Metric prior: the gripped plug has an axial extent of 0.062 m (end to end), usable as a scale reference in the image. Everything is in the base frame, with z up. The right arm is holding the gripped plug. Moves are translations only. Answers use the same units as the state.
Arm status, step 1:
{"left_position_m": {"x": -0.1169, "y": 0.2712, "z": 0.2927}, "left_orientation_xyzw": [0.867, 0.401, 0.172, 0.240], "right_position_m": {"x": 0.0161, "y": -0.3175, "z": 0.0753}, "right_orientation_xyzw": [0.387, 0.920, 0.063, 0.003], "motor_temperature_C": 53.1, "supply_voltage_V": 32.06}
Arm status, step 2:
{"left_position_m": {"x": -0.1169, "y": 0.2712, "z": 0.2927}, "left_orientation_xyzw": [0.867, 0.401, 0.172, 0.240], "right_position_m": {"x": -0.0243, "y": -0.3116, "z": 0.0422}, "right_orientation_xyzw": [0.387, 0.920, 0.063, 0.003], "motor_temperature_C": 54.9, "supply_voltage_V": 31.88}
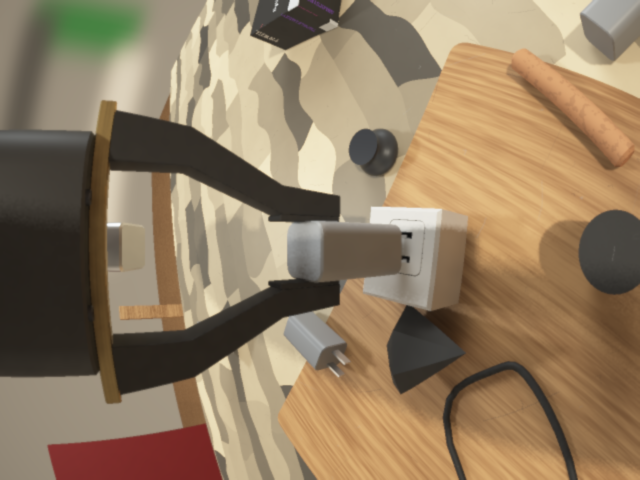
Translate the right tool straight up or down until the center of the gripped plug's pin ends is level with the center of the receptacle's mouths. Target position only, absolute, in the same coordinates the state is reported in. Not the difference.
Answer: {"x": -0.0243, "y": -0.3116, "z": 0.0414}
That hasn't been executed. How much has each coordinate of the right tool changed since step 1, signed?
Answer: {"x": -0.0404, "y": 0.0059, "z": -0.0331}
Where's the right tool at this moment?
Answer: {"x": -0.0243, "y": -0.3116, "z": 0.0422}
